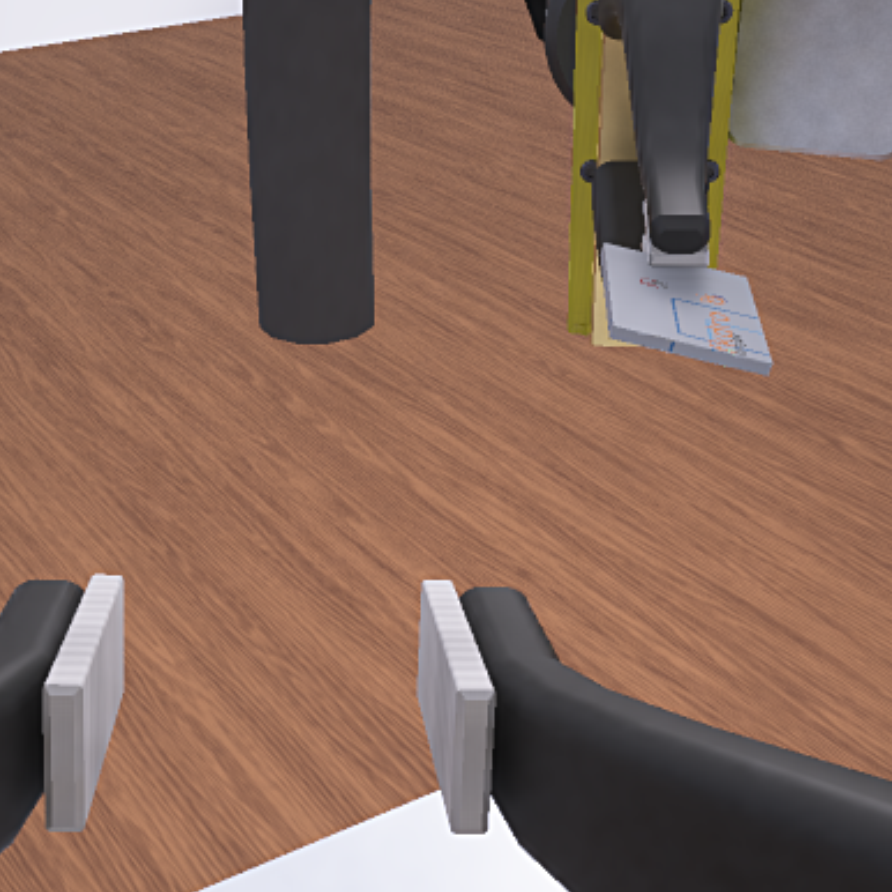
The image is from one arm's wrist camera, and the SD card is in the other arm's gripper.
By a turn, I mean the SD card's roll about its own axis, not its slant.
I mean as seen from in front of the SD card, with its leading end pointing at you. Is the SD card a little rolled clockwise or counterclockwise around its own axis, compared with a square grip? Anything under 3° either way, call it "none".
clockwise
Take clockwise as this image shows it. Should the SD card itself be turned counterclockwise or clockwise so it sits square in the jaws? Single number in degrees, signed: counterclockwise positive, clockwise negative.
+15
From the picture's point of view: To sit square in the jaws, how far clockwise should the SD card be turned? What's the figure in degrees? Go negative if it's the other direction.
-15
